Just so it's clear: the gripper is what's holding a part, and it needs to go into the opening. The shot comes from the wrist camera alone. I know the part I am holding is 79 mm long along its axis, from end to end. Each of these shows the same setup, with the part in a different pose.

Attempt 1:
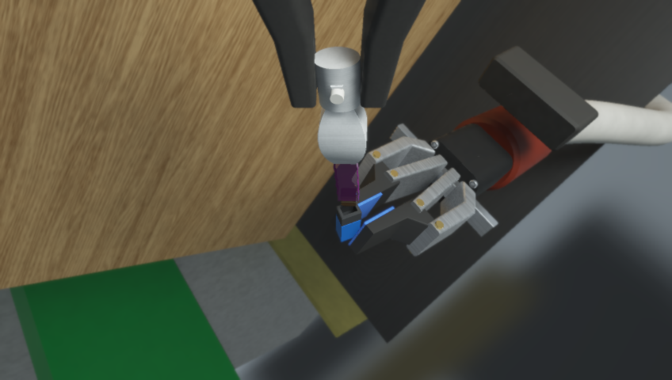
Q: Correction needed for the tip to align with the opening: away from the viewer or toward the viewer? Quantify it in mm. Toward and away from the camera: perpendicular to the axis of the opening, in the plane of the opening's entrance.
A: Toward, 1.5 mm
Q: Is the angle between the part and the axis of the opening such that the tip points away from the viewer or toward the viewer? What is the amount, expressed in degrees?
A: Toward, 1 degree

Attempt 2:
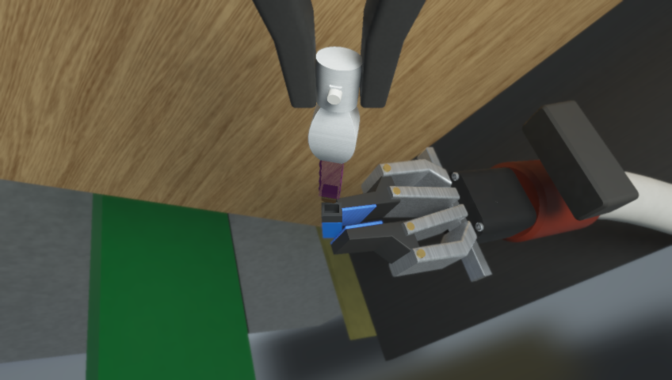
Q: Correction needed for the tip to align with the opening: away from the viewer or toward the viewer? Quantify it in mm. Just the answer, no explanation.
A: Toward, 0.5 mm
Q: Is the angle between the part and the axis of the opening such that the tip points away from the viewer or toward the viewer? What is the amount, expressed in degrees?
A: 0 degrees
